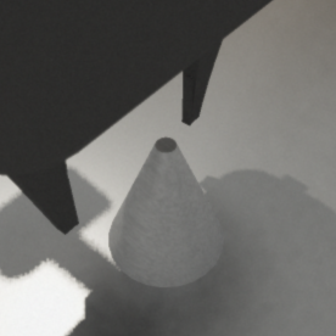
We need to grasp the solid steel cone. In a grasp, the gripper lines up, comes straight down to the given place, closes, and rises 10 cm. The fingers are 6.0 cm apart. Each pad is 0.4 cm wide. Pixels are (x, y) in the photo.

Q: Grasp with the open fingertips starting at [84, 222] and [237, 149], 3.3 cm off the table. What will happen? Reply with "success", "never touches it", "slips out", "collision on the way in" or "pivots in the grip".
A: success
